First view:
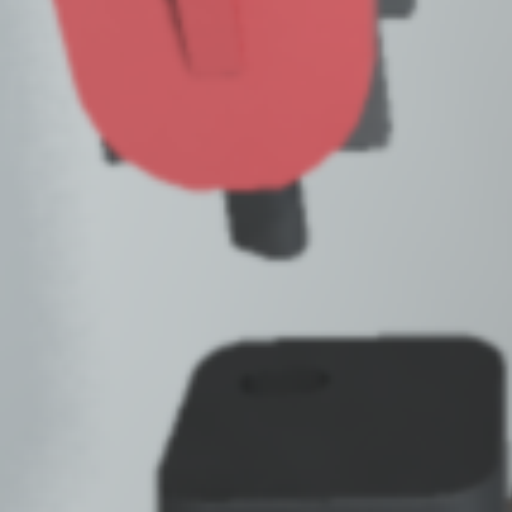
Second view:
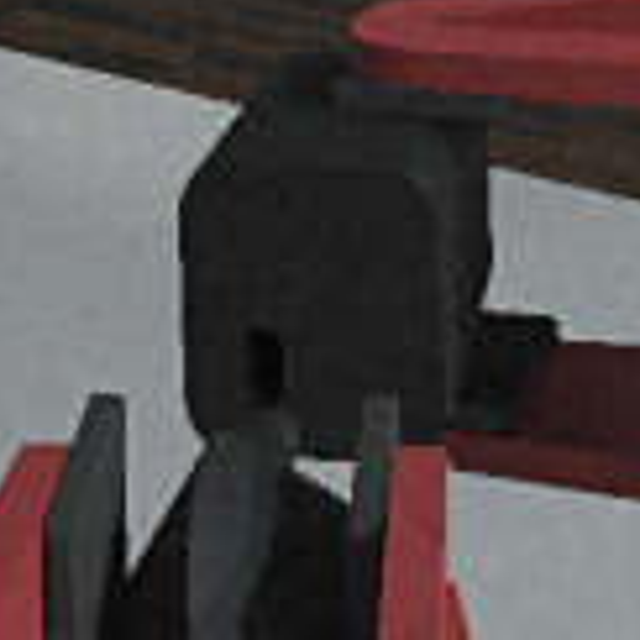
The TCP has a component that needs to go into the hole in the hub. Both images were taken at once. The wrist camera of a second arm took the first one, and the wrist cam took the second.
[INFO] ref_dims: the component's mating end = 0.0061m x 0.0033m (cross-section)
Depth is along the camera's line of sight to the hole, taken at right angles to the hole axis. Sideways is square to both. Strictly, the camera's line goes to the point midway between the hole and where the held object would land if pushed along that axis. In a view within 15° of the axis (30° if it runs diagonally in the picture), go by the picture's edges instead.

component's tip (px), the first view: [269, 243]
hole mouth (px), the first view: [283, 381]
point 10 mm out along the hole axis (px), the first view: [277, 247]
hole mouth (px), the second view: [261, 368]
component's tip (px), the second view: [266, 447]
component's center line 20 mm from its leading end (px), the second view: [231, 629]
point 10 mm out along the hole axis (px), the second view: [228, 432]
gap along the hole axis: 11.9 mm
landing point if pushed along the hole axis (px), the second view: [302, 369]
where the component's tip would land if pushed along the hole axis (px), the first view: [277, 406]

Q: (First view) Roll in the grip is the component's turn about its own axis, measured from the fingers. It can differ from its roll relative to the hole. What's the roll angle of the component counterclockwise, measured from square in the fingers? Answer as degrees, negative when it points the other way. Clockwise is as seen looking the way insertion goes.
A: -31

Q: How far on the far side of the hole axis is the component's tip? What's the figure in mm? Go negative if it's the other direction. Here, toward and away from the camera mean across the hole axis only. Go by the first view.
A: -3.2

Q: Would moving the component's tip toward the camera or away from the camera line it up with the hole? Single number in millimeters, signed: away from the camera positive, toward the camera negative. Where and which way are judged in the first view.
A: 3.2

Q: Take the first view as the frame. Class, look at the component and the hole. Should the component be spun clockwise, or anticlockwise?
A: anticlockwise

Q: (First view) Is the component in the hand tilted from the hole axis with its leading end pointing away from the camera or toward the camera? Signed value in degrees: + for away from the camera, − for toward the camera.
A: 7

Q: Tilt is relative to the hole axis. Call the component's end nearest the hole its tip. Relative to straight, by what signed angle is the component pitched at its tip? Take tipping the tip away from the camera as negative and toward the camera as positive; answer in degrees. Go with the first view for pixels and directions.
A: -7°

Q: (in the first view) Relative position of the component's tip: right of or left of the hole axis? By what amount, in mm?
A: left, 0.5 mm
